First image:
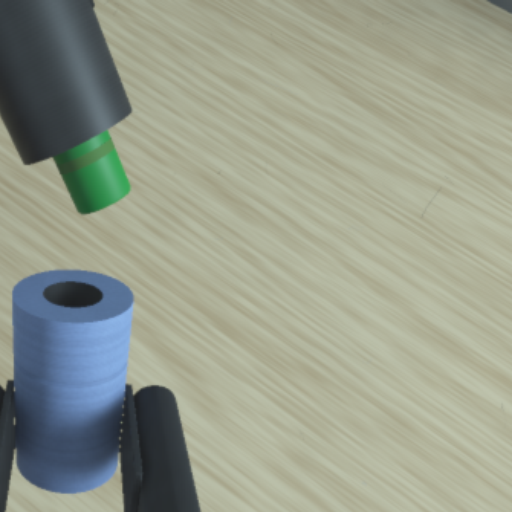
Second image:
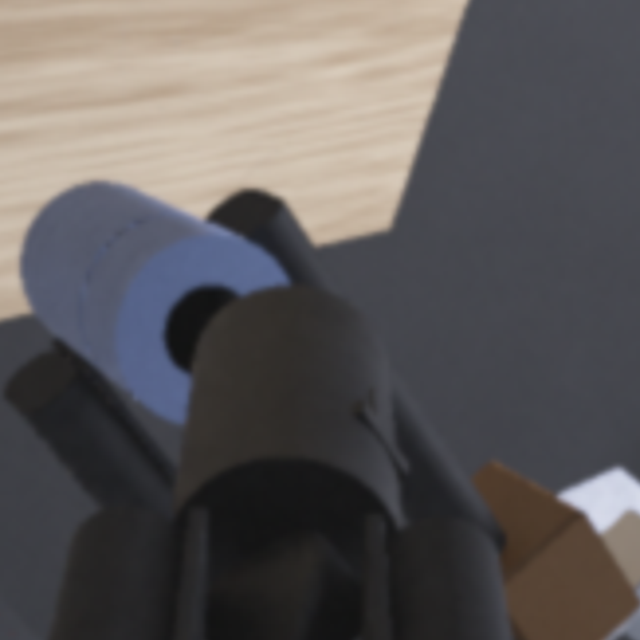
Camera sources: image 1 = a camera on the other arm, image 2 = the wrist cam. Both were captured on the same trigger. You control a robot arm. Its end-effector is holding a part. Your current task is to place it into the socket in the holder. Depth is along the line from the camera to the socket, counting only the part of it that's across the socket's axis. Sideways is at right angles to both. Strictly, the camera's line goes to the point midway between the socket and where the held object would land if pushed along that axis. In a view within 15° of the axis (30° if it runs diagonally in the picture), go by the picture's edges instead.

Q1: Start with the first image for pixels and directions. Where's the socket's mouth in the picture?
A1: [73, 294]

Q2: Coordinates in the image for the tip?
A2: [104, 201]

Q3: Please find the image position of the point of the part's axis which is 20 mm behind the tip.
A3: [61, 100]

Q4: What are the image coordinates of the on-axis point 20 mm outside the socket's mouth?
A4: [76, 200]

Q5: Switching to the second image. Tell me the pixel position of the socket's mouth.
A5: [209, 331]

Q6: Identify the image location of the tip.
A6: [292, 325]

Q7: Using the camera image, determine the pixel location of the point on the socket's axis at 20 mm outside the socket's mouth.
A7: [269, 369]

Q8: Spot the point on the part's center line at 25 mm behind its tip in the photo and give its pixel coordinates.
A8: [289, 425]

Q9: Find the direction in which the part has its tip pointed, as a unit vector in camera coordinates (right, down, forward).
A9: [-0.02, -0.55, 0.83]

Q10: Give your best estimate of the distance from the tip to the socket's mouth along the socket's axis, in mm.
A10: 19.4

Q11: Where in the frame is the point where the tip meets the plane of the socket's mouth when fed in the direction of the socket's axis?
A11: [232, 292]

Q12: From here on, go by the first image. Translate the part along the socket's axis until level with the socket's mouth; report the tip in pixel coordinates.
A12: [99, 290]

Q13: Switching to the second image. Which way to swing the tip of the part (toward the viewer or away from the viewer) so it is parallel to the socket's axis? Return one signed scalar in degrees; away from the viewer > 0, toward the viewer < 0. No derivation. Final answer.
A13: -15

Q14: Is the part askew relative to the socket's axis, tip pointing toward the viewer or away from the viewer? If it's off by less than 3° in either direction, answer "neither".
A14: away
